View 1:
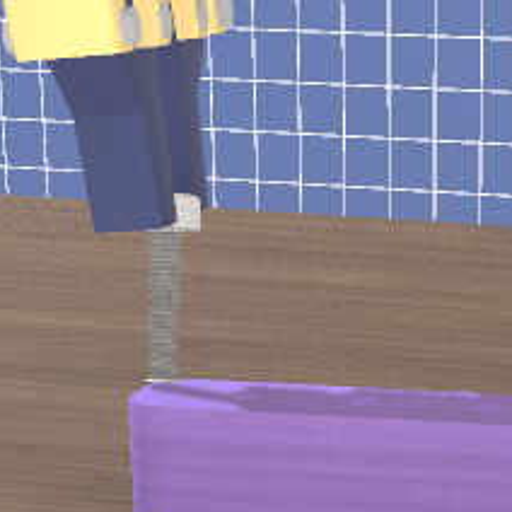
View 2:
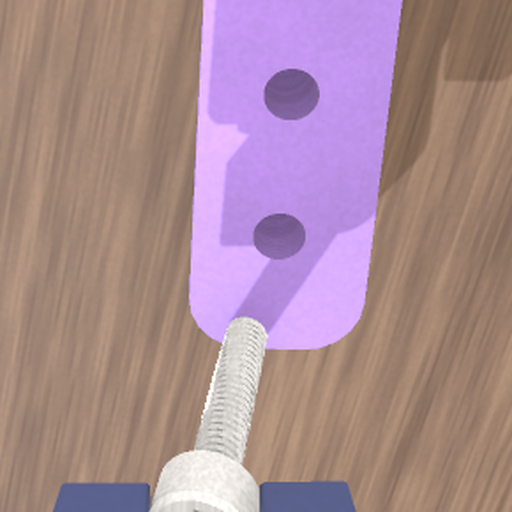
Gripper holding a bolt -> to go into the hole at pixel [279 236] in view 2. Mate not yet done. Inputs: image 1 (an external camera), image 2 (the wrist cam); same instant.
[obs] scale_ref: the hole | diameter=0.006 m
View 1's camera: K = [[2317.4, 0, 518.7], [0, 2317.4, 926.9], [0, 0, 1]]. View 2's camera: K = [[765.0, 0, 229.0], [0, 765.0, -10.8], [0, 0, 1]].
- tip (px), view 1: [163, 382]
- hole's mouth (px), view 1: [244, 395]
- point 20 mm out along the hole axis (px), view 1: [240, 248]
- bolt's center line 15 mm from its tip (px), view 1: [165, 273]
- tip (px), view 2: [246, 333]
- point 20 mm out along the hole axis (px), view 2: [298, 369]
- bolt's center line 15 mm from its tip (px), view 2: [222, 437]
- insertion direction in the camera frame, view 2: [-0.02, -0.28, 0.96]
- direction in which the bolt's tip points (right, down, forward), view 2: [0.18, -0.26, 0.95]
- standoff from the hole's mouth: 0.6 mm
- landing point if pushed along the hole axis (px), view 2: [246, 329]
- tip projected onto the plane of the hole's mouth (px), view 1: [163, 387]
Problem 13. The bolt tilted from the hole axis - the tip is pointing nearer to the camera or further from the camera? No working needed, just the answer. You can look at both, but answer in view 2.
further
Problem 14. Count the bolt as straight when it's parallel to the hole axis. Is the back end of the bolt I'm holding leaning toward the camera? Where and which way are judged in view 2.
Yes.
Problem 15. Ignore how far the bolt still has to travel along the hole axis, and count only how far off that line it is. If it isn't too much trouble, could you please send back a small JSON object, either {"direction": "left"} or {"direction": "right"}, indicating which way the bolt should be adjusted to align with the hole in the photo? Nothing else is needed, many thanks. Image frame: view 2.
{"direction": "right"}
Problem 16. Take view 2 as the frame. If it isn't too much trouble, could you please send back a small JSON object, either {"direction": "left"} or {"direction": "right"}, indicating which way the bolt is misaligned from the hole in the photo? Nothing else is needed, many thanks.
{"direction": "left"}
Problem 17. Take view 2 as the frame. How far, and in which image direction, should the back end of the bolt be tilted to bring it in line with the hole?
12° to the right
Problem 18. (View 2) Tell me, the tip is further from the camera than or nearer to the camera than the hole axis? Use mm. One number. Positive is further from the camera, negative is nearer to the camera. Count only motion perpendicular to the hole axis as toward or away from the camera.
12.3
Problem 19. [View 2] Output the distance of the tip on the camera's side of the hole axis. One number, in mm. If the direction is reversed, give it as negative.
-12.3
